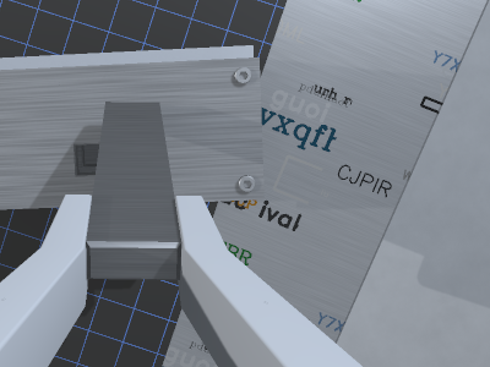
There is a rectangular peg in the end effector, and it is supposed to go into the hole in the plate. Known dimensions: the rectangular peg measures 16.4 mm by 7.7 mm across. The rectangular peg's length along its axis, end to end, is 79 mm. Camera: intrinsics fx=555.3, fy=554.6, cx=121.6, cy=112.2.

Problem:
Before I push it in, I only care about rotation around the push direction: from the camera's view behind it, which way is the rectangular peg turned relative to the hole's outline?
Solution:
Clockwise
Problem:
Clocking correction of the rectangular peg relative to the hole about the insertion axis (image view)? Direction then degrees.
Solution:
CCW 3 deg
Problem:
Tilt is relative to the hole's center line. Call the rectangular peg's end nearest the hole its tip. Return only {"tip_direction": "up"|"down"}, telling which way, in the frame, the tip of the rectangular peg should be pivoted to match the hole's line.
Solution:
{"tip_direction": "down"}
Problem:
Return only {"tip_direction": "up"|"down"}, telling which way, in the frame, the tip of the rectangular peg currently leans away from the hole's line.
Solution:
{"tip_direction": "up"}
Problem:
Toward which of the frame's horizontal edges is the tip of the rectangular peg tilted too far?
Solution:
Toward the top edge
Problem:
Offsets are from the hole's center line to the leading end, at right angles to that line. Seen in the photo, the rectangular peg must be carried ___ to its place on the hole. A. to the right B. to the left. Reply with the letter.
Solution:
B
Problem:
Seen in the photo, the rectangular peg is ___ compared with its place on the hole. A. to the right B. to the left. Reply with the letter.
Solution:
A
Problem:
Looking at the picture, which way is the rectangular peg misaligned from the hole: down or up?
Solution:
Up
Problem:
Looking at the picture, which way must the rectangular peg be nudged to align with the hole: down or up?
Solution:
Down
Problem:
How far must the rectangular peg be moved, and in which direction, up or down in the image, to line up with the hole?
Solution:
15.4 mm down
